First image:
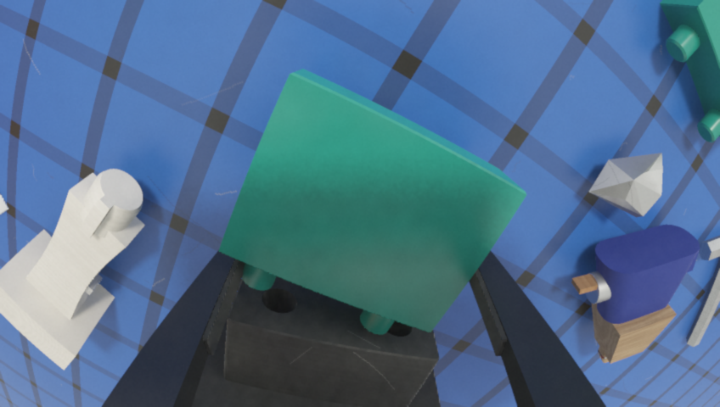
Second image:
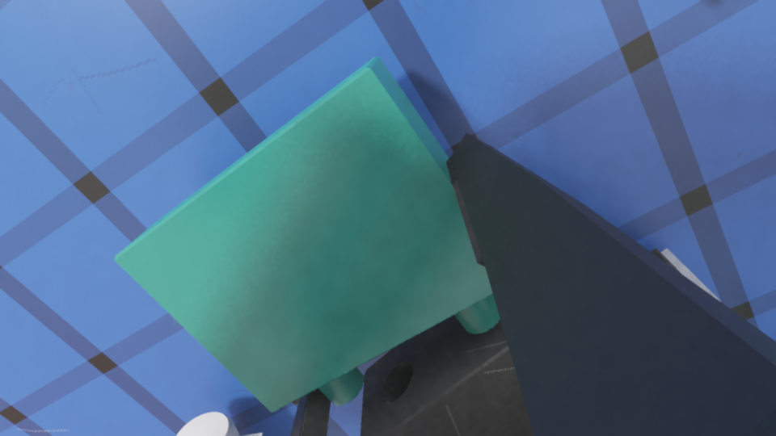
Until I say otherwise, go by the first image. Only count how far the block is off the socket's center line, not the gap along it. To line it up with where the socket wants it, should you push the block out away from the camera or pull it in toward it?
Push out
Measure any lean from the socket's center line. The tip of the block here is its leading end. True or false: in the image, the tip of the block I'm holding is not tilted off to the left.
False
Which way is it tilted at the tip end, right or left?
left
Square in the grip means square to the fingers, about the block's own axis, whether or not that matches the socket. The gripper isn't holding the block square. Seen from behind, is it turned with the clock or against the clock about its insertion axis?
It's turned against the clock.
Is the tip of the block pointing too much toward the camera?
Yes
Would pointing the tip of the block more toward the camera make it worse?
Yes
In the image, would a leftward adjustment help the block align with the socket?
No
